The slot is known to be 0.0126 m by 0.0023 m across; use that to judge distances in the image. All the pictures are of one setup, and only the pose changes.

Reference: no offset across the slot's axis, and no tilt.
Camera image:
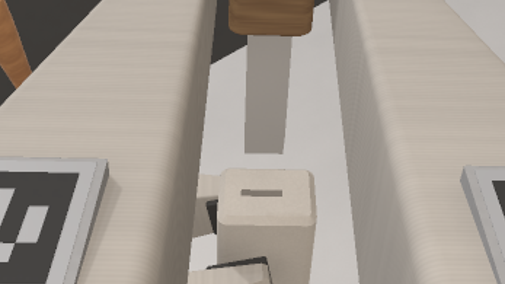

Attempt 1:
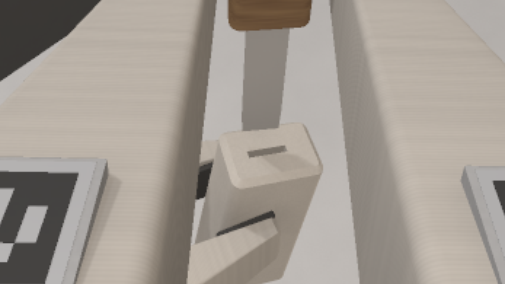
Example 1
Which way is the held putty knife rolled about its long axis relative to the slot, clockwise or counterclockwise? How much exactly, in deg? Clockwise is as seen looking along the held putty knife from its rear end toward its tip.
clockwise, 10.3 degrees

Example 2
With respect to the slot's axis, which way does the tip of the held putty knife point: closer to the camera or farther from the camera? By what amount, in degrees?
farther, 5.6 degrees

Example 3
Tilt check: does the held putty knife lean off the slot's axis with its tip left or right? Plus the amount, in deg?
right, 6.9 degrees
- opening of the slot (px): (267, 151)
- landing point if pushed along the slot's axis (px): (256, 143)

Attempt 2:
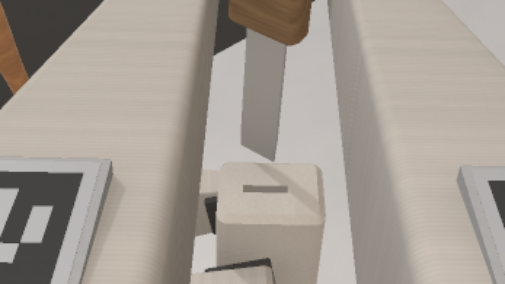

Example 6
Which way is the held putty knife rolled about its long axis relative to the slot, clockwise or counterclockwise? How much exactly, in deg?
clockwise, 31.5 degrees

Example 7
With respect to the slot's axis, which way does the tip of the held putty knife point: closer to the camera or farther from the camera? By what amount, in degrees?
0.0 degrees

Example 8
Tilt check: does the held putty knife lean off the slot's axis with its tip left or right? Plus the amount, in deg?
left, 1.2 degrees
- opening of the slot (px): (265, 189)
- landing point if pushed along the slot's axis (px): (257, 158)

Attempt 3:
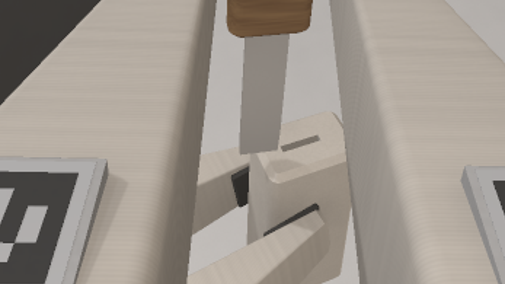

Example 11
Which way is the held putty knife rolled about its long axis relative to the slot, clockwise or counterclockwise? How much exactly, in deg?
clockwise, 11.7 degrees

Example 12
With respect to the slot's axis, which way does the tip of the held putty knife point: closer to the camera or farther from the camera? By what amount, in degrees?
farther, 0.2 degrees

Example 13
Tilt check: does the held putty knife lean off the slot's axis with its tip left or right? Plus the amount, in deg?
left, 1.2 degrees
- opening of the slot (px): (300, 143)
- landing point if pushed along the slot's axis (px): (258, 158)

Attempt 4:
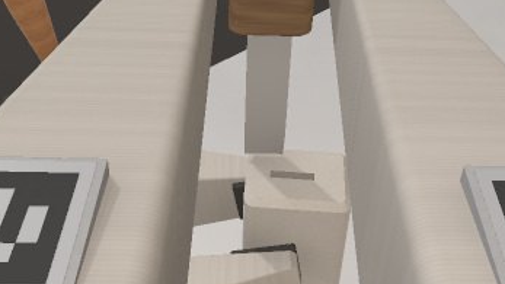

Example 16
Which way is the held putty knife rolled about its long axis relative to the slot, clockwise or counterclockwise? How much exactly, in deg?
counterclockwise, 3.5 degrees

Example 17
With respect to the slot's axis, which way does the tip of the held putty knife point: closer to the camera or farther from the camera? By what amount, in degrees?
0.0 degrees

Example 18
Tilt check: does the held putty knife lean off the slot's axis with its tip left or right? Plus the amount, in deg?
0.0 degrees
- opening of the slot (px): (292, 175)
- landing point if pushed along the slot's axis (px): (263, 155)

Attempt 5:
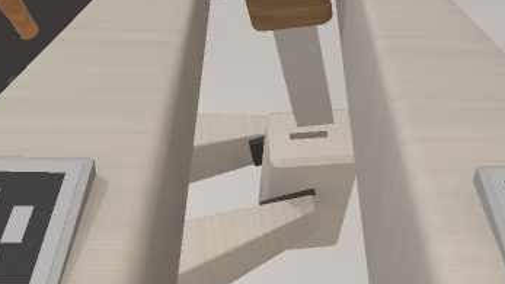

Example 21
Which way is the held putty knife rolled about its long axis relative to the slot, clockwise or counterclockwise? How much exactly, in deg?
clockwise, 6.2 degrees

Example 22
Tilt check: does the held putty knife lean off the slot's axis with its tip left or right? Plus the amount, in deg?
right, 13.5 degrees
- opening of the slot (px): (308, 135)
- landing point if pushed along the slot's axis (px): (310, 152)
